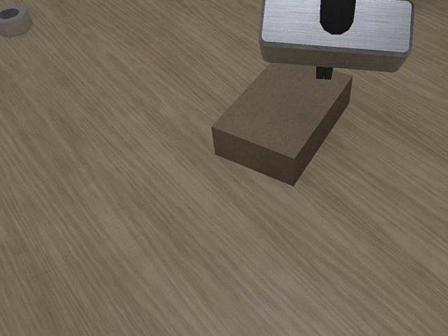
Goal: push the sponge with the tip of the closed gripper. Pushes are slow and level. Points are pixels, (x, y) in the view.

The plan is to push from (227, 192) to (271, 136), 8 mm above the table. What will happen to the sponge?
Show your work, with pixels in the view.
In the view, it goes mostly up.
The center of mass is at (285, 114). Projected to the push's height, it's at (285, 120).
The push's line passes through the center of mass.
Pushing up, through the center of mass, slides it with almost no turn.
Answer: It slides along with almost no turn.
